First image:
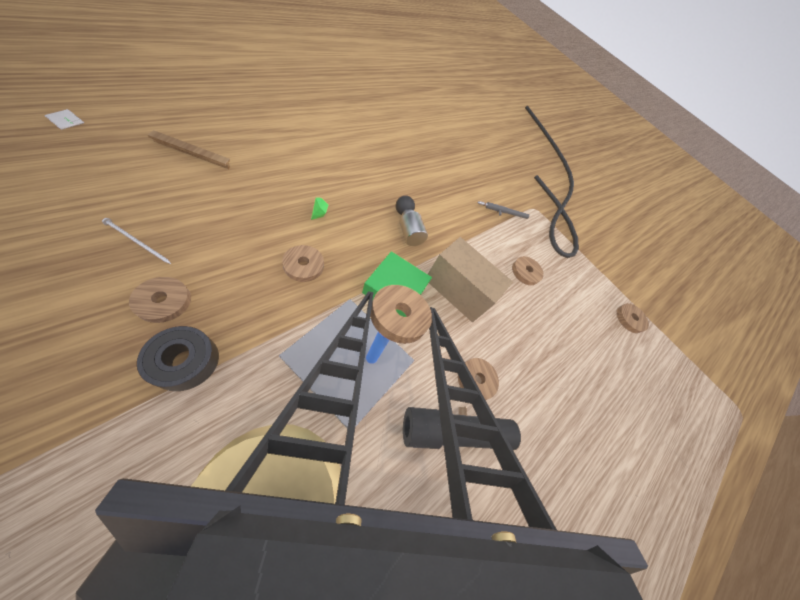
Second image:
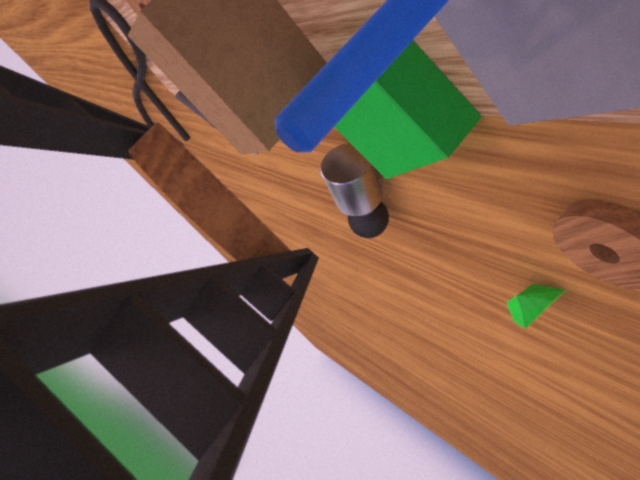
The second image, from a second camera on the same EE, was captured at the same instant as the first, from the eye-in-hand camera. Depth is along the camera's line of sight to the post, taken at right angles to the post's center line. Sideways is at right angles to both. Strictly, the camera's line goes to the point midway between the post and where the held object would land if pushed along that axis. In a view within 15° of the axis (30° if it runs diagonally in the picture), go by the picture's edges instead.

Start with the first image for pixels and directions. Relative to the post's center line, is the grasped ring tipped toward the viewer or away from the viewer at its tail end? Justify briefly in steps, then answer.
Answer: Leading end at [398, 316]
10 mm back along its center line: [405, 306]
If it were straight, that would be at [403, 308]
The difference has a component of 3.3 px away from the viewer
At about 1.69 px/mm, that's 3.3 / 1.69 = 2.0 mm
Its tail end leans asin(2.0 / 10) = 12° that way, so its leading end points toward the viewer
Answer: Away

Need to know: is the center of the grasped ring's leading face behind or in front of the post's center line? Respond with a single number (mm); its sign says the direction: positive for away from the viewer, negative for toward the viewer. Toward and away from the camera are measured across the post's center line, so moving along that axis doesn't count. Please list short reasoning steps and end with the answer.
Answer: The first image: leading end at [398, 316], post at [387, 330]
The second image: leading end at [228, 189], post at [288, 140]
Let g be the gap along the axis, d the offset away from the first image's camera, and s the offset to the right in the first image
s ≈ 2.0 mm
In the first image it looks 9.4 mm out along the axis: 0.41 g + 0.91 d - 0.01 s = 9.4
In the second image it looks 13.6 mm out along the axis: 0.95 g + 0.32 d + 0.01 s = 13.6
Solving: g = 12.7 mm, d = 4.6 mm
Answer: +4.6
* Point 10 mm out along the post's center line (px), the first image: [390, 323]
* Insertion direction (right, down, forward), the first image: [-0.24, 0.46, 0.85]
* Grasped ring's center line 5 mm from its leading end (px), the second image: [208, 209]
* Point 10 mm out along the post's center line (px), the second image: [250, 181]
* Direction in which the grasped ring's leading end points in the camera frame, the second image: [0.70, -0.72, 0.04]
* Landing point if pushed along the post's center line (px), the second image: [275, 139]
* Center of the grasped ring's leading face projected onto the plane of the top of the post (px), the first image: [393, 325]
